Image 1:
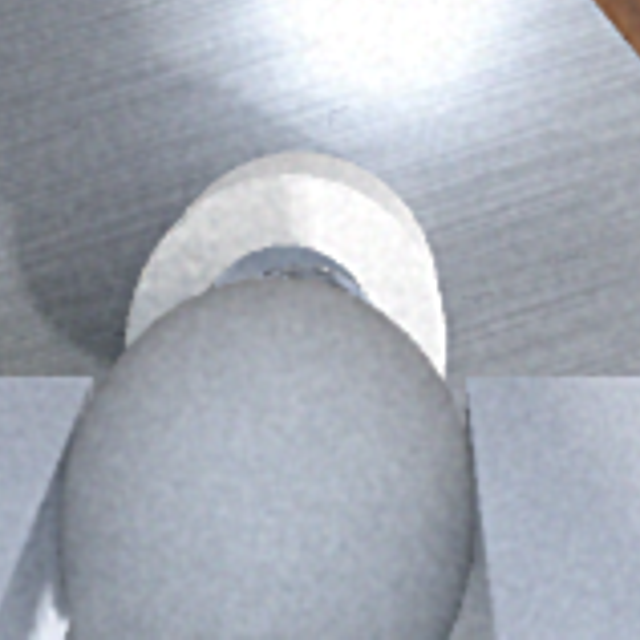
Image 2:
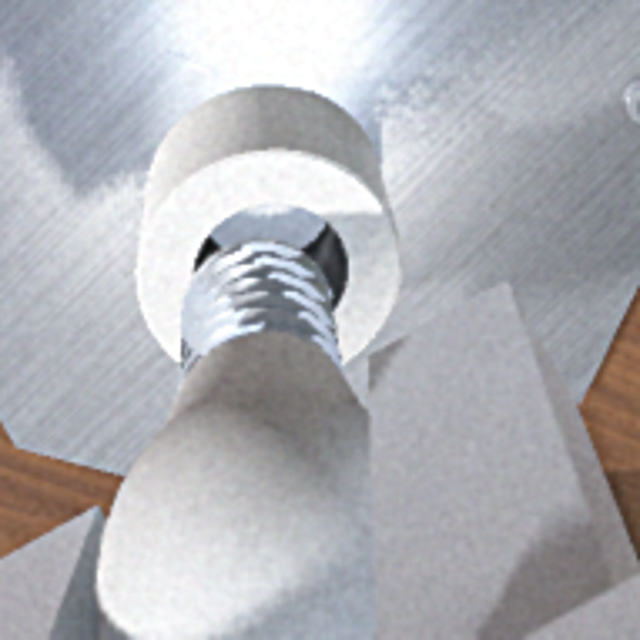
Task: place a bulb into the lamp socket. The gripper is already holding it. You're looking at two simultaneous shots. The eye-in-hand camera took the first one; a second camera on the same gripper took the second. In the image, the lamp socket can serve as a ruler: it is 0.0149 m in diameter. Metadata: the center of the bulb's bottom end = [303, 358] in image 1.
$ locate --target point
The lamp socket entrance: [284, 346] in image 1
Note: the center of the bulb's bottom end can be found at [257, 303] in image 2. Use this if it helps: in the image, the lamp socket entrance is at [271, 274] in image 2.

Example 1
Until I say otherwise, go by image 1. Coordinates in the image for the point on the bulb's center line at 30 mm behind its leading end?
[267, 512]
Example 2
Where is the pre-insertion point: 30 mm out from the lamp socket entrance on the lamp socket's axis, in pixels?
[246, 489]
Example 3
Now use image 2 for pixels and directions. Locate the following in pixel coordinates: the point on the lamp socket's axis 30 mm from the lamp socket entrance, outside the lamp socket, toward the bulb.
[289, 534]
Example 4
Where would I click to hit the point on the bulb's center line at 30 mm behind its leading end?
[272, 585]
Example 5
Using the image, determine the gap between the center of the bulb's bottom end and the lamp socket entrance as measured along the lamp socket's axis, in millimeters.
3 mm
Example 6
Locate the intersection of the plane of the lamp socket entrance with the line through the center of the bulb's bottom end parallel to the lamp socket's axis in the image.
[256, 282]
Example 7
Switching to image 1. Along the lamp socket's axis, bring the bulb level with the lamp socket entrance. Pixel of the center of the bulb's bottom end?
[305, 346]
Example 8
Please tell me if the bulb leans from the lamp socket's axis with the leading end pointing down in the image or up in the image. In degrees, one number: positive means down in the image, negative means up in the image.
0
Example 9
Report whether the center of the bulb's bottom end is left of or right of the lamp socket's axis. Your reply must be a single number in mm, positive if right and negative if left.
2
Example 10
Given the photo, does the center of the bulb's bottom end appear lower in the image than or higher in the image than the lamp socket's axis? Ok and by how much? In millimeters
0 mm
